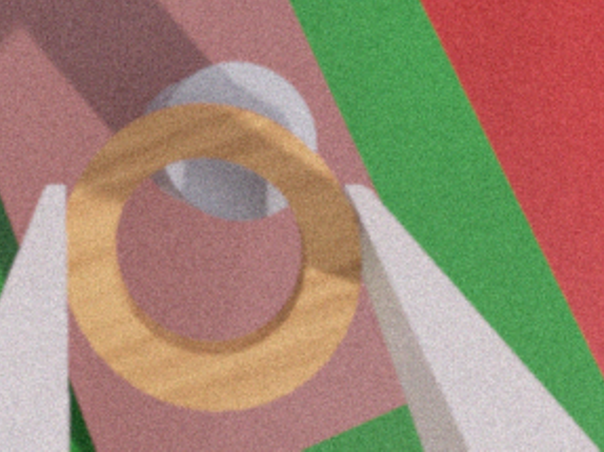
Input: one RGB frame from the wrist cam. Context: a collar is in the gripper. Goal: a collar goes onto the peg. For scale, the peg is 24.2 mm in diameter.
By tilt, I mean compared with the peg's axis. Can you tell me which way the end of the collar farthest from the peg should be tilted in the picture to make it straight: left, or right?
Right
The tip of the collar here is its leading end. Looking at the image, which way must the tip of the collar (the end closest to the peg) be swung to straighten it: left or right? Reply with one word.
left
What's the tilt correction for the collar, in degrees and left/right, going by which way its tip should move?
8° left
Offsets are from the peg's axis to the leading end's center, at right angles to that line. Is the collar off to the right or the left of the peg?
It's off to the left.
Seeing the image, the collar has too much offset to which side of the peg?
The left
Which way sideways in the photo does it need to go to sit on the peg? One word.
right
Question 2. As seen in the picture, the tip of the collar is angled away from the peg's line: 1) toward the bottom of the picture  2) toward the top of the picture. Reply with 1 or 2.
2
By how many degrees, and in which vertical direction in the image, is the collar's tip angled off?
6° up
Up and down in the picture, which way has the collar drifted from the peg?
Down
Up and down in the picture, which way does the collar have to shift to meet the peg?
Up
